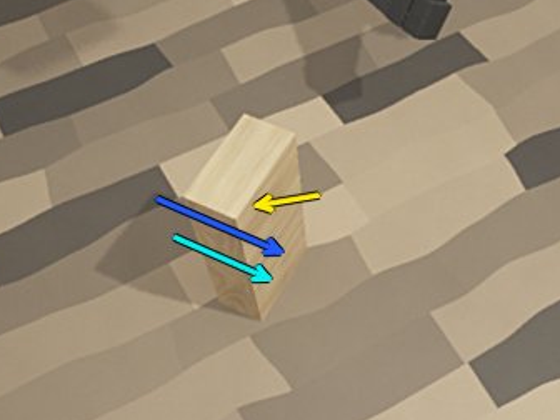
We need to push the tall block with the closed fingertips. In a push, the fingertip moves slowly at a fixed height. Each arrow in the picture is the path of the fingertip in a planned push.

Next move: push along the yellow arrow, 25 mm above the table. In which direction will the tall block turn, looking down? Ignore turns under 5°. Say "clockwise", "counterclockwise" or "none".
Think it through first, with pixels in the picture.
The push goes from (317, 195) to (257, 205).
In the picture, it goes mostly left.
The center of mass is at (253, 226). Projected to the push's height, it's at (258, 247).
The push's line passes above the center of mass.
Pushing left, above the center of mass, turns it counterclockwise.
Answer: counterclockwise
